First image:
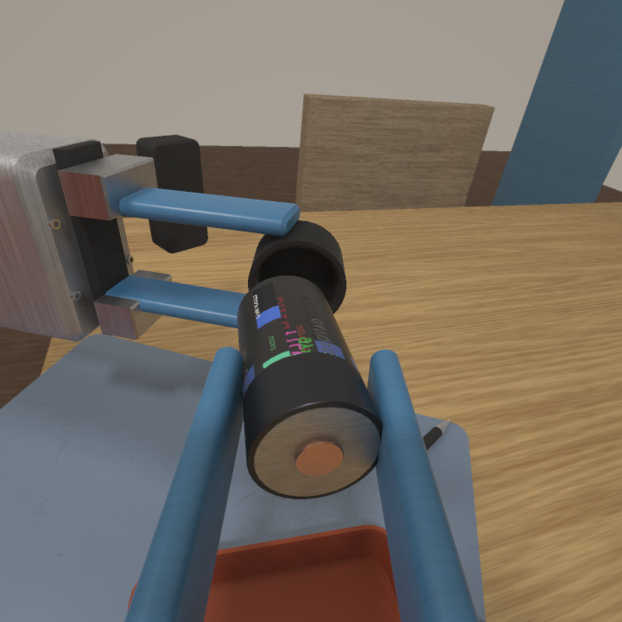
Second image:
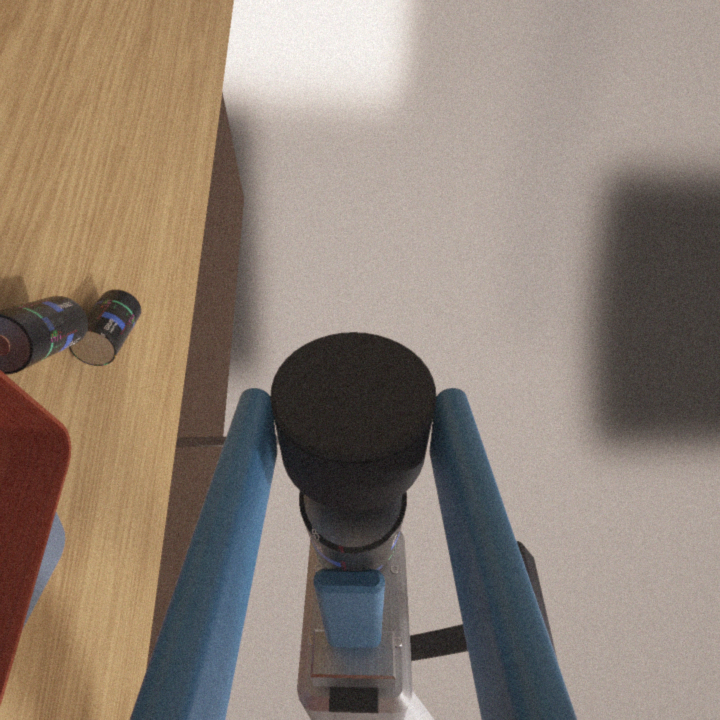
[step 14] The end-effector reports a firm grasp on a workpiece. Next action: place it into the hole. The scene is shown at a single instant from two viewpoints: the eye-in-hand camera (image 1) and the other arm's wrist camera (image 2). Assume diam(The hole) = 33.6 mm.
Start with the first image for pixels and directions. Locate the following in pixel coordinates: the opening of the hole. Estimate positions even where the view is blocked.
(297, 287)
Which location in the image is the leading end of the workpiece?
(283, 316)
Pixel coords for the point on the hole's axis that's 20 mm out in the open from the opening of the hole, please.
(295, 313)
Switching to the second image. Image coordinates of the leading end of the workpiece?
(352, 495)
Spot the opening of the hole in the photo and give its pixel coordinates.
(353, 442)
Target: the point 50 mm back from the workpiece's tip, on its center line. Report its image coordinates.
(354, 534)
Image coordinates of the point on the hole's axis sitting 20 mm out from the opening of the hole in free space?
(353, 479)
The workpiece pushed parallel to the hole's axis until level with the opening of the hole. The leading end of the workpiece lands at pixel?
(352, 455)
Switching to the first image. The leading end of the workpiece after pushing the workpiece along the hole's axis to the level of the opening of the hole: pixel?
(286, 287)
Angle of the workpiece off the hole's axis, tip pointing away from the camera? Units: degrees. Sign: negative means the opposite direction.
1
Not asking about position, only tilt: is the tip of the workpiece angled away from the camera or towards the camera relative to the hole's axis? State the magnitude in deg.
away, 1°
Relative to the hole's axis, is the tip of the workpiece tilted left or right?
left
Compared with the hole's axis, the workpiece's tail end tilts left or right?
right
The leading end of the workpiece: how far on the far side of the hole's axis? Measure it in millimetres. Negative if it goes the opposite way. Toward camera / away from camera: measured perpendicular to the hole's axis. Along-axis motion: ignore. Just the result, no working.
0.4
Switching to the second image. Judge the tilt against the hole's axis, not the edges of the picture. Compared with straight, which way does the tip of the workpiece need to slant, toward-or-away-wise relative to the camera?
Away from the camera
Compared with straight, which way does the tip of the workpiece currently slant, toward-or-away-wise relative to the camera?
Toward the camera
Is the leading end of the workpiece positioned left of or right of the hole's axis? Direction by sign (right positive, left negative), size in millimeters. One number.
-0.2
